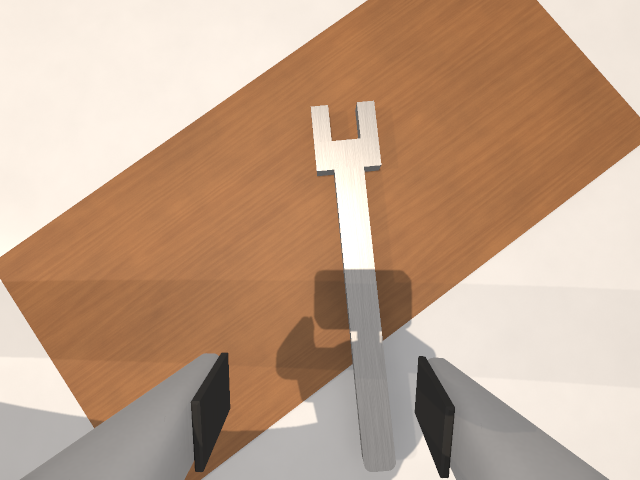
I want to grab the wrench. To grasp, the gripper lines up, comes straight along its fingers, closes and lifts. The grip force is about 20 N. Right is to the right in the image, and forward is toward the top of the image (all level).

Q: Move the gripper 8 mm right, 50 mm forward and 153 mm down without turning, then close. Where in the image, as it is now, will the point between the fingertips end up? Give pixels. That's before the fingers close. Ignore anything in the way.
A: [334, 241]

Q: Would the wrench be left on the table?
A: Yes.

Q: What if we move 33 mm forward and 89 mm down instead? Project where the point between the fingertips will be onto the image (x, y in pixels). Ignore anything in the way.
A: [323, 263]

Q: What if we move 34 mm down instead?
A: [322, 350]

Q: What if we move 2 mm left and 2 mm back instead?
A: [315, 389]

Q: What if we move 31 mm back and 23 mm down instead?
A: [322, 457]

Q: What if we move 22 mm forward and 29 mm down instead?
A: [322, 289]

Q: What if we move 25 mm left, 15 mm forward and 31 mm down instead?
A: [253, 307]

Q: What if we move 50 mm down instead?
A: [323, 340]
